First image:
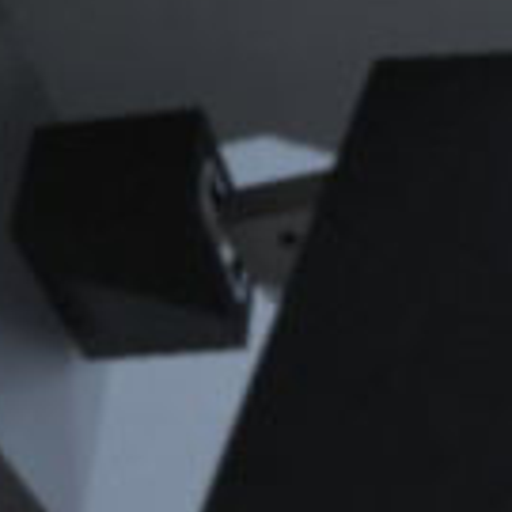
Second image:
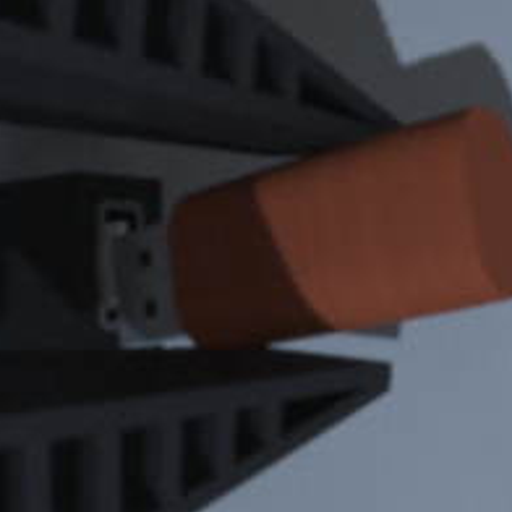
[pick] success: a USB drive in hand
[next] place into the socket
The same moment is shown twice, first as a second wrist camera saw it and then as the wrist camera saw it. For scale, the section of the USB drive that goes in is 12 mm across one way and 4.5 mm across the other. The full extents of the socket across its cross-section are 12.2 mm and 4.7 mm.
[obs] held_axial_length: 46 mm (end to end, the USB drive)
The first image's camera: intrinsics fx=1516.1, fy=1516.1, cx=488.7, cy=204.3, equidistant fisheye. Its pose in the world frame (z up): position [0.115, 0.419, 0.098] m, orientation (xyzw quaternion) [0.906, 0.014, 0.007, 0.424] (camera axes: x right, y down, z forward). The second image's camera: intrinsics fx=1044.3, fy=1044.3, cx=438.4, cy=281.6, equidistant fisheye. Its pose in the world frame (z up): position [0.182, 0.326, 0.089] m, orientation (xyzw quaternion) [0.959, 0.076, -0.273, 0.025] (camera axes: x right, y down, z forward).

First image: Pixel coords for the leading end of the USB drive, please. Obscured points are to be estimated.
(245, 249)
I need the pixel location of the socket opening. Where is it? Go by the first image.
(225, 231)
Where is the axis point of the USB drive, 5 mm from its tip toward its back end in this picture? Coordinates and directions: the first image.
(295, 239)
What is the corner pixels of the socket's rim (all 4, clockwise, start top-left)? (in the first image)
(209, 167), (245, 252), (240, 292), (202, 208)
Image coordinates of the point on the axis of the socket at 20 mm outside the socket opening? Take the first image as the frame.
(443, 210)
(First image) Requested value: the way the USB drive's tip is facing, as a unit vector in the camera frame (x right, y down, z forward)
[-0.96, 0.19, 0.23]
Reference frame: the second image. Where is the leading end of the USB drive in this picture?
(129, 292)
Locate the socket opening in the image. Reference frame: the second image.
(121, 265)
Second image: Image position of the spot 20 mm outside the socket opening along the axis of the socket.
(255, 260)
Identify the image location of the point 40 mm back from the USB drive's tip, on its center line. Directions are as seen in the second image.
(435, 216)
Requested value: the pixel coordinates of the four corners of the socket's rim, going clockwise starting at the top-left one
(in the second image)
(104, 208), (136, 210), (137, 320), (105, 321)
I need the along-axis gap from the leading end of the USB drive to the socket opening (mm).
1.1 mm
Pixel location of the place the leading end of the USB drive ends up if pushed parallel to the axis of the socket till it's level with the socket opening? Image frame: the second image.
(122, 292)
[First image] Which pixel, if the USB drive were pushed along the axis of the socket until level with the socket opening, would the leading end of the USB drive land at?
(234, 250)
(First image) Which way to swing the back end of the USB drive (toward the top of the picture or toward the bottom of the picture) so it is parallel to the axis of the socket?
Down
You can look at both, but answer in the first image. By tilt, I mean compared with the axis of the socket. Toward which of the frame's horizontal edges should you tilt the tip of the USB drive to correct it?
Toward the top edge
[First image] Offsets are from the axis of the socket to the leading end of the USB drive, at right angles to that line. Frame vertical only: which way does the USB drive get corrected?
Toward the top
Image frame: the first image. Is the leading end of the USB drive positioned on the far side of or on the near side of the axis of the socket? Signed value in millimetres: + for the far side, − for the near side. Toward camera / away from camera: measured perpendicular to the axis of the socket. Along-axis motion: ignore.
2.4
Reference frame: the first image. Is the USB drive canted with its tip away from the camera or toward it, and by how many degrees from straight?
Tip away from the camera, 7°
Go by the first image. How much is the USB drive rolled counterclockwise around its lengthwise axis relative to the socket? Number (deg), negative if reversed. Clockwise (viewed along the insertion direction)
-1
